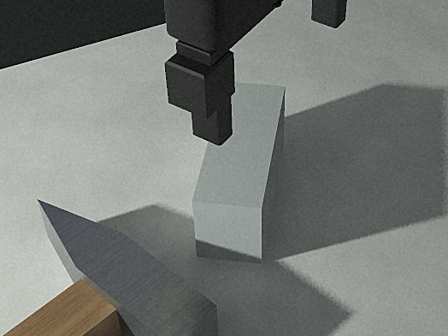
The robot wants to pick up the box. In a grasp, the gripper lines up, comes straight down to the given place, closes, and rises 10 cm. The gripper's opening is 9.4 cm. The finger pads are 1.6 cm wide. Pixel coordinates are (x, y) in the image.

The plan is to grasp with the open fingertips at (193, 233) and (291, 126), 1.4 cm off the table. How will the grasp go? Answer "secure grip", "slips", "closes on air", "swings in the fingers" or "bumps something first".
bumps something first
